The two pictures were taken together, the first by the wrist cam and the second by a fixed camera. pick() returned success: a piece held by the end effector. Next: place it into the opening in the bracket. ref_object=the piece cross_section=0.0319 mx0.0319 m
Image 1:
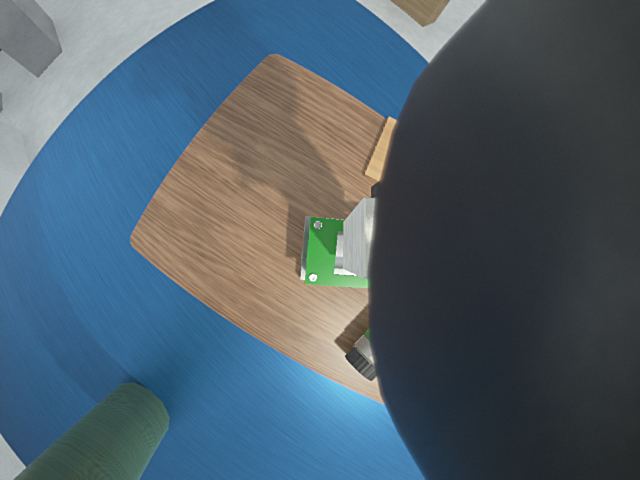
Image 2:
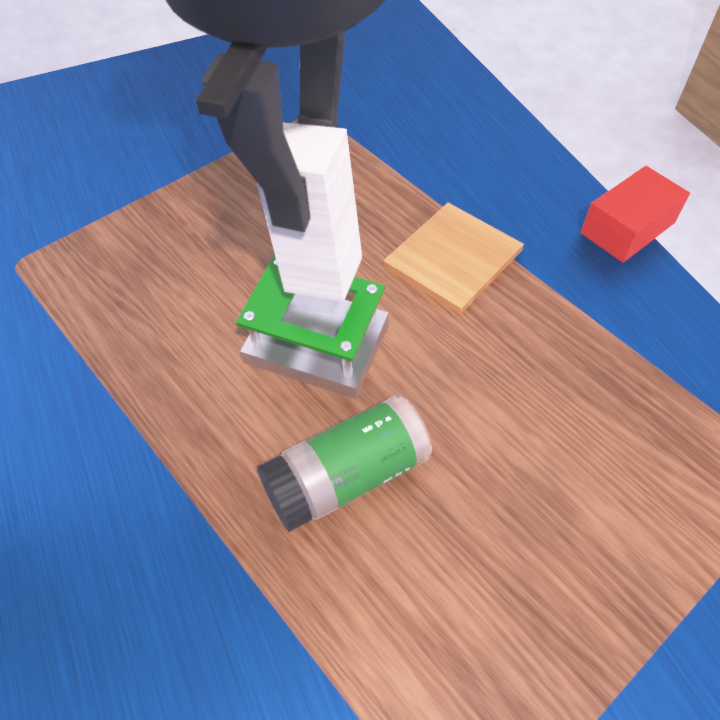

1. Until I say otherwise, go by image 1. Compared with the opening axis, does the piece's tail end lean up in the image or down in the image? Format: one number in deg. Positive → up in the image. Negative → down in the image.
4
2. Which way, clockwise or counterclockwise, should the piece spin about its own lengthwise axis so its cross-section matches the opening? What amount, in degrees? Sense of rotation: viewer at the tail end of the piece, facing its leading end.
clockwise, 4°
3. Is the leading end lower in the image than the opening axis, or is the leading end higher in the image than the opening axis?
higher
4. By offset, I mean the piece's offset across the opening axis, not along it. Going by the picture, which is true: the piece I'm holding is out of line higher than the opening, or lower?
higher
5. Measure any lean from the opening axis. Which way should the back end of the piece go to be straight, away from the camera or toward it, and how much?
Away from the camera, 7 degrees.
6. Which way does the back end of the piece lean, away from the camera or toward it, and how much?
Toward the camera, 7 degrees.
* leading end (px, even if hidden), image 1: (366, 245)
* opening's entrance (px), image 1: (357, 254)
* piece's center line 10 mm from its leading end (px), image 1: (369, 245)
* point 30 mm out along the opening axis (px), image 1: (368, 259)
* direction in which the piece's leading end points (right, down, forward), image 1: [-0.02, 0.06, 1.00]
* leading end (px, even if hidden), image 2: (324, 275)
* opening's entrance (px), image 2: (318, 305)
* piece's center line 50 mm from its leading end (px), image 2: (309, 198)
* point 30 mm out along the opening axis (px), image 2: (314, 270)
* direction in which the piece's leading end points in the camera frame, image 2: [0.09, 0.62, 0.78]
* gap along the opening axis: 17.1 mm
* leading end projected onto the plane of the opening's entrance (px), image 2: (326, 294)
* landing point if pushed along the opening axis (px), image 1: (359, 244)
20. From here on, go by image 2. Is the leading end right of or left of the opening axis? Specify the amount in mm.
right, 4.8 mm
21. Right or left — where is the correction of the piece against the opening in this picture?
Left
